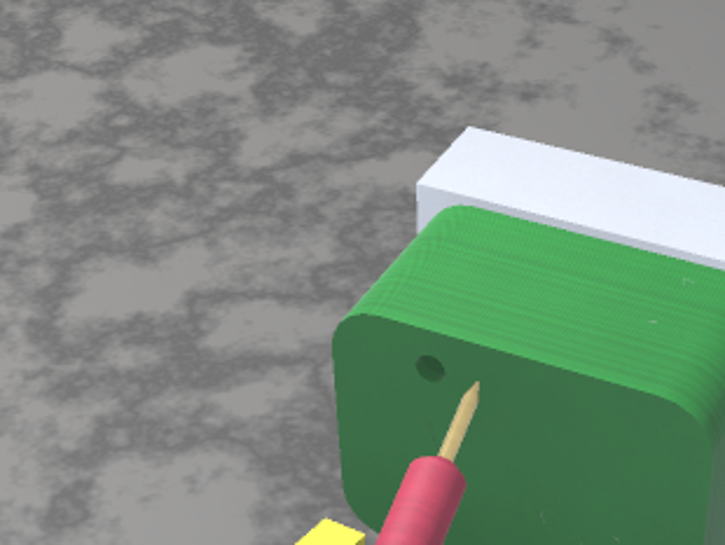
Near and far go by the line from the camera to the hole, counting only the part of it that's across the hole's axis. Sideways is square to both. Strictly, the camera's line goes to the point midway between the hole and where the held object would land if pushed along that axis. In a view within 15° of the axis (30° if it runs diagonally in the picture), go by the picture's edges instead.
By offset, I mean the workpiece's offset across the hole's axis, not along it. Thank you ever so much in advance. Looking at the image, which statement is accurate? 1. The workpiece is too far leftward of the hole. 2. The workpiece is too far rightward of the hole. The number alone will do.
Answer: 2
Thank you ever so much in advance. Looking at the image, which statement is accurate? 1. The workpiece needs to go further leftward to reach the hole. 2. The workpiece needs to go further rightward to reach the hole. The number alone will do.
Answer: 1
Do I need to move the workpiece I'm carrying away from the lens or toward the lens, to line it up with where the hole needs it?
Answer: I need to move it away from the lens.
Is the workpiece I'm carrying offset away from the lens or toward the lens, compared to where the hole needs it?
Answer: It's offset toward the lens.
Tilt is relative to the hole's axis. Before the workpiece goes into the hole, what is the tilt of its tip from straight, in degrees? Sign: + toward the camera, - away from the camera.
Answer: +7°
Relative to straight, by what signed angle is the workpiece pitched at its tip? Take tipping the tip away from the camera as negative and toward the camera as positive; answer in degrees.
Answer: +7°
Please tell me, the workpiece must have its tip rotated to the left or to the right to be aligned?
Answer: To the right.
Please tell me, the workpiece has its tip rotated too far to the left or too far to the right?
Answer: Too far to the left.
